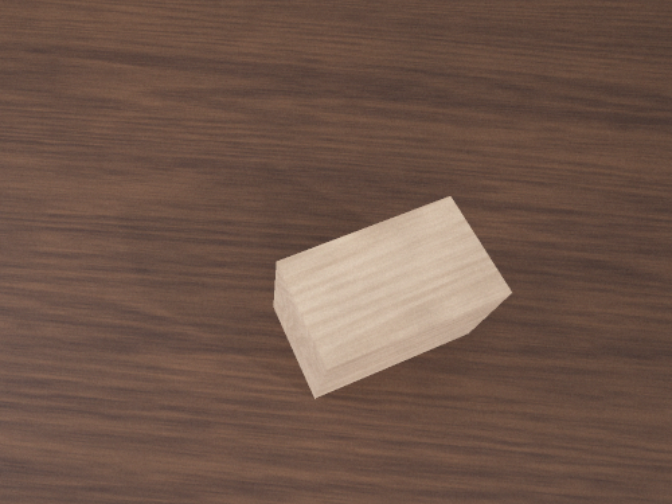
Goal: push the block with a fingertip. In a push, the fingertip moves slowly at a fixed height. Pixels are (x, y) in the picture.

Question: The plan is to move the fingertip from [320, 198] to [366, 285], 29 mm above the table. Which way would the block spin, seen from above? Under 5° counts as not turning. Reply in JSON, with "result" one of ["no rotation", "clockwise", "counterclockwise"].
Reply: {"result": "no rotation"}
